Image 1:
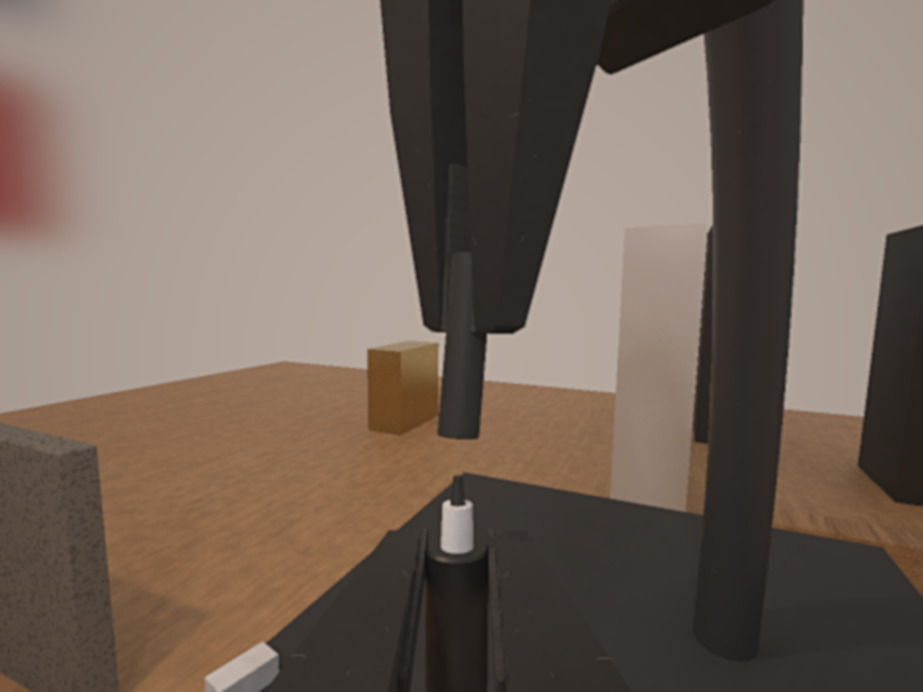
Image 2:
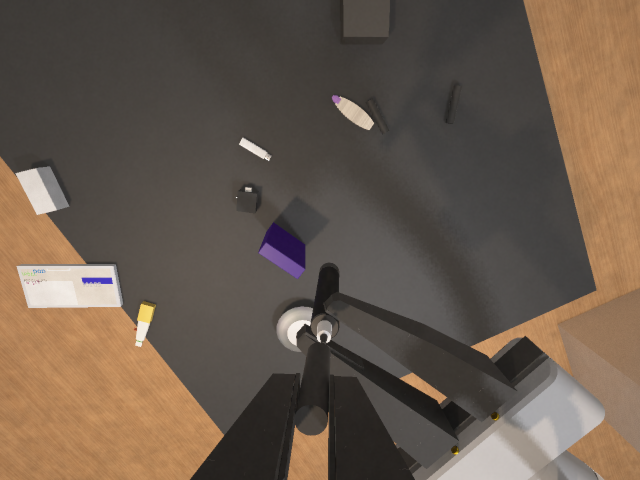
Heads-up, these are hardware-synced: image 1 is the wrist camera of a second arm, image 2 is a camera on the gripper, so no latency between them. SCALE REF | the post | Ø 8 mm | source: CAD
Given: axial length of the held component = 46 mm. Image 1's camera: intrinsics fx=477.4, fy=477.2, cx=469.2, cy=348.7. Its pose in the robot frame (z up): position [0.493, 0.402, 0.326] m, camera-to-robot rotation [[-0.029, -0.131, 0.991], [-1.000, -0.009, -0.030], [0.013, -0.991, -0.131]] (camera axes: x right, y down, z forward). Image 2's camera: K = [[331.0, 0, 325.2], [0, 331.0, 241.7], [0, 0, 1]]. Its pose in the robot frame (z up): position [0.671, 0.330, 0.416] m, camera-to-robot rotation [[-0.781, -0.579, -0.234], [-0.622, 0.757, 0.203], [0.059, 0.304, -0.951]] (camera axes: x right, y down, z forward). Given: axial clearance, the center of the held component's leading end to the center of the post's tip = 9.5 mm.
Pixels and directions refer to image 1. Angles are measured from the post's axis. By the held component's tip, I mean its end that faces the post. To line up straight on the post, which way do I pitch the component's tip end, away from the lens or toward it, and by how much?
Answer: Away from the lens, 3°

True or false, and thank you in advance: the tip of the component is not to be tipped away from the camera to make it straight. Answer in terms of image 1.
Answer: False

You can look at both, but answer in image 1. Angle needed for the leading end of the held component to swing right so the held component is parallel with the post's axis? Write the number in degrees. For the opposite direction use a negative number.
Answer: 4

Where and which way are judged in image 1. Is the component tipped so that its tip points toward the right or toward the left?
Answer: Its tip points toward the left.

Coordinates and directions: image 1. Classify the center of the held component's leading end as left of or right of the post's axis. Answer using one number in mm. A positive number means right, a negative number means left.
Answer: 0.0

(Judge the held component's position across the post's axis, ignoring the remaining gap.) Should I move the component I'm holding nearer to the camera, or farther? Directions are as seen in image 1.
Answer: I should move it nearer.
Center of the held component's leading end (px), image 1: [458, 436]
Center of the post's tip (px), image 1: [457, 476]
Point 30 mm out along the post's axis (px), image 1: [458, 355]
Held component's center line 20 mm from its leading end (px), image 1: [464, 357]
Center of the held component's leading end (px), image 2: [319, 353]
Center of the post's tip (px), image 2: [323, 344]
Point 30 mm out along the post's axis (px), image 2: [319, 384]
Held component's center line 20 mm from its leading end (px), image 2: [316, 376]
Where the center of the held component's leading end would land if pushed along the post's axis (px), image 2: [320, 342]
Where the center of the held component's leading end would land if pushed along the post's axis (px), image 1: [457, 474]

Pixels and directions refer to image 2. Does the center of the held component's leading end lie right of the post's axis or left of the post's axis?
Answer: Left
